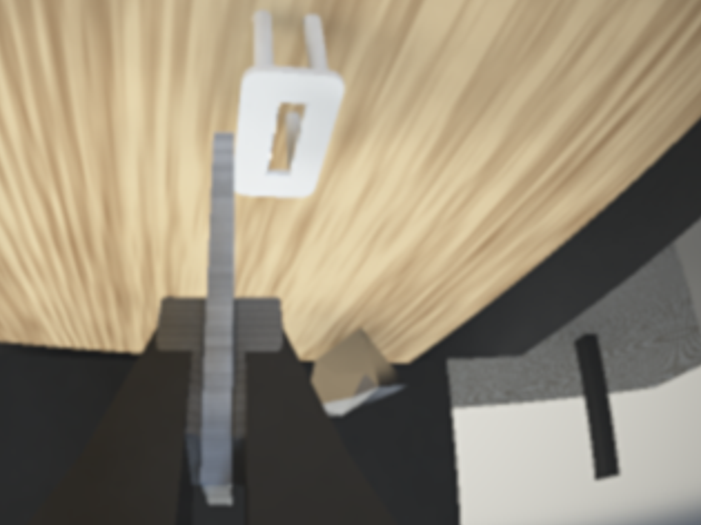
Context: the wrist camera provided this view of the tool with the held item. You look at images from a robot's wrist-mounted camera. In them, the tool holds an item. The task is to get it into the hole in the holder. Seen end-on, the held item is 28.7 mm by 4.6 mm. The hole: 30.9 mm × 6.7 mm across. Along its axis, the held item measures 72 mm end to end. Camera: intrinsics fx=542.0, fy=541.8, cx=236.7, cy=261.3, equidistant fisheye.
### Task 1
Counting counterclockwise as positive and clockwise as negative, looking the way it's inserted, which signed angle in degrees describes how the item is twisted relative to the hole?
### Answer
3.2°
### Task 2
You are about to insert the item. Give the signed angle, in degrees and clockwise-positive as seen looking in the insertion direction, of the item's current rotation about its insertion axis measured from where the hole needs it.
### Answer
-3.2°
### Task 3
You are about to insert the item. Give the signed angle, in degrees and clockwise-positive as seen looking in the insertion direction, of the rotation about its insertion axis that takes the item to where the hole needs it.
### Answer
+3.2°
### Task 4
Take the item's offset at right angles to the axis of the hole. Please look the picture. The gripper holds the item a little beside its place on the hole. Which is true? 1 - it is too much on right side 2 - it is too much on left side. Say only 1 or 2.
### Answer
2
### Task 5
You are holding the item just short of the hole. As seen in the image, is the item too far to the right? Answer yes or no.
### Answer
No
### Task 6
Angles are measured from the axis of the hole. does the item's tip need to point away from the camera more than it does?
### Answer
no
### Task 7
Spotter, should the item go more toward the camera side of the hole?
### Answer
No
